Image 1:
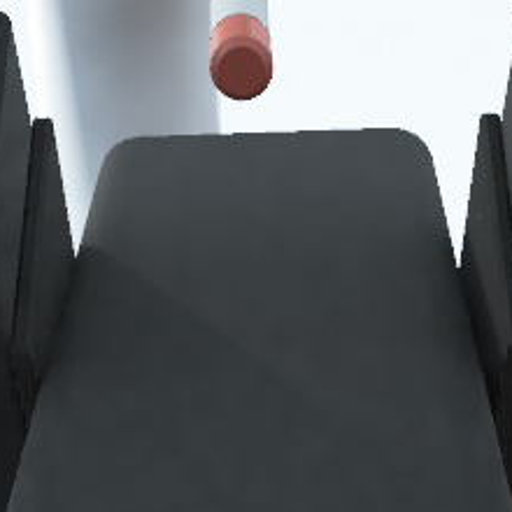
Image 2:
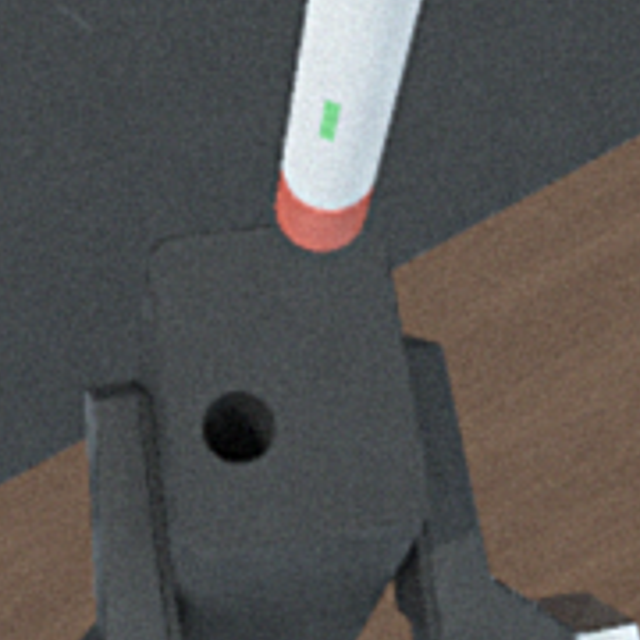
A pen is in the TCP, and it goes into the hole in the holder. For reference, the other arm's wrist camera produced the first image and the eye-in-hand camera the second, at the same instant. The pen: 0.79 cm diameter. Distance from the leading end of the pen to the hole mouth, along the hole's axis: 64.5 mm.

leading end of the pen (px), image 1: [241, 71]
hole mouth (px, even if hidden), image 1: [200, 289]
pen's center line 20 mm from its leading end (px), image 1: [239, 25]
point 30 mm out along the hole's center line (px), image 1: [213, 171]
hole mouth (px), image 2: [238, 427]
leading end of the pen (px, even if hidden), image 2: [320, 212]
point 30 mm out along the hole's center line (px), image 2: [261, 340]
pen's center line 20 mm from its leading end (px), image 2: [338, 122]
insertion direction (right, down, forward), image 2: [-0.15, 0.50, 0.85]
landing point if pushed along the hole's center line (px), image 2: [259, 425]
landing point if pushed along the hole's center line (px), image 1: [226, 287]
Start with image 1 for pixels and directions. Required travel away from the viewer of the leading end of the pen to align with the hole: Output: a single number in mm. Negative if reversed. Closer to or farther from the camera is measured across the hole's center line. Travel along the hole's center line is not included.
0
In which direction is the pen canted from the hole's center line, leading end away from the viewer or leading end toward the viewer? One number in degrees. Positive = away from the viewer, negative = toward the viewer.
0
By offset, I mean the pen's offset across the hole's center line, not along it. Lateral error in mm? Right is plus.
2 mm
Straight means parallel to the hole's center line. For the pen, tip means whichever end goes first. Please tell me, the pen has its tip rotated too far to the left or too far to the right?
Too far to the right.
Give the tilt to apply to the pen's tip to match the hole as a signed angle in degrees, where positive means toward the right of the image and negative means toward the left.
-2°
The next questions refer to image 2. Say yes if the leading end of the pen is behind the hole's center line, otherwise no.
yes
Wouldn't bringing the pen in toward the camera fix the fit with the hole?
Yes
